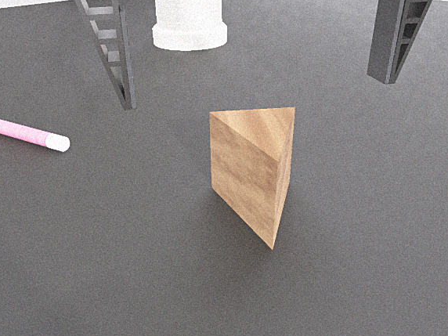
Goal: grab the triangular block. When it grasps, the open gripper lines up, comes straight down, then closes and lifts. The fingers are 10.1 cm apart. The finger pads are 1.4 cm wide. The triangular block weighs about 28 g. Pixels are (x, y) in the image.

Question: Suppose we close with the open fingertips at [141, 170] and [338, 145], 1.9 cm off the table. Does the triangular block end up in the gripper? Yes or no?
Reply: Yes
